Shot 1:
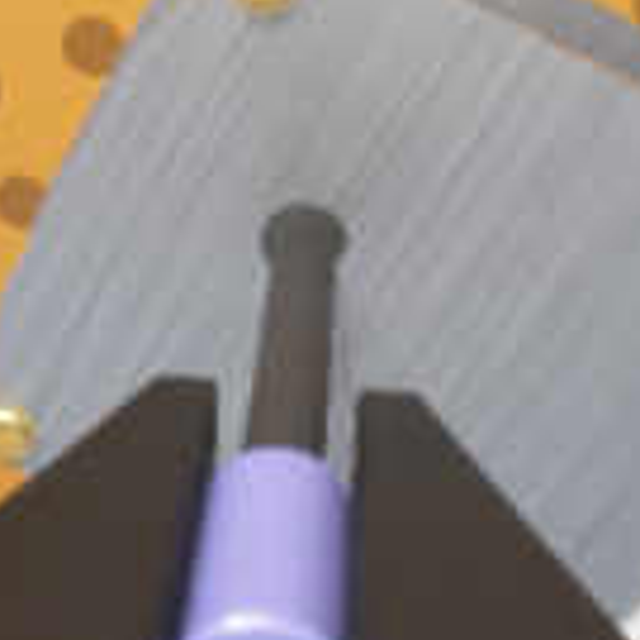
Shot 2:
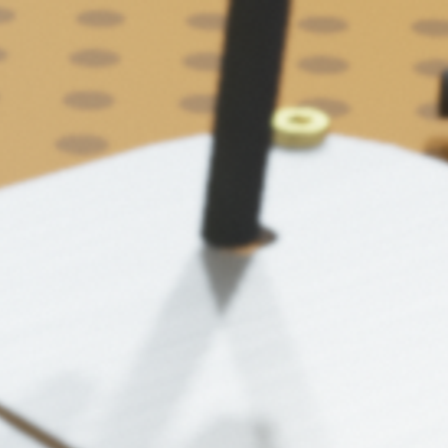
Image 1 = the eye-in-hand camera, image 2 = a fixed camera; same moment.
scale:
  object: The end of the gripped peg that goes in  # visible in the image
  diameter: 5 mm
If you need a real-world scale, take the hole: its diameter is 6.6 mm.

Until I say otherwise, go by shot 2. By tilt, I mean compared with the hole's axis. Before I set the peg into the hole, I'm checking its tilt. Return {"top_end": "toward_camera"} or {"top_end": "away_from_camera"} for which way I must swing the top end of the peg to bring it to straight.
{"top_end": "toward_camera"}

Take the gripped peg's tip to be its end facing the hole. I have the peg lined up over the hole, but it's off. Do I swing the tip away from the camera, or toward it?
Away from the camera.

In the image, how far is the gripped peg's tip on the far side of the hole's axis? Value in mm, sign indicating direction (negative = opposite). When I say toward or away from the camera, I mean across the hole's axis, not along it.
-2

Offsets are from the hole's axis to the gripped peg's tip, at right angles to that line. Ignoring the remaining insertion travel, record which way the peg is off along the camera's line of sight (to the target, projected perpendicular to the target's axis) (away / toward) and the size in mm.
Toward, 2 mm
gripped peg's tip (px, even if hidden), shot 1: (303, 272)
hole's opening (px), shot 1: (303, 242)
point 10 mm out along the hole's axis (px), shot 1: (297, 308)
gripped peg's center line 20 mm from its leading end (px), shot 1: (290, 391)
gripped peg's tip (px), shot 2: (227, 242)
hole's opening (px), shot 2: (238, 235)
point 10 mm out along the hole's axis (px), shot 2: (249, 119)
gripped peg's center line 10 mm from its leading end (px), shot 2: (244, 121)
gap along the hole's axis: 0 mm
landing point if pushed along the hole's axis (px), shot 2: (227, 246)
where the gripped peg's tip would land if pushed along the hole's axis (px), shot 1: (303, 270)

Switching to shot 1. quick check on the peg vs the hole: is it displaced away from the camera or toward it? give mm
away from the camera, 2 mm

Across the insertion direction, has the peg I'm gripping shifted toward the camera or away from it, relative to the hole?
It has shifted away from the camera.
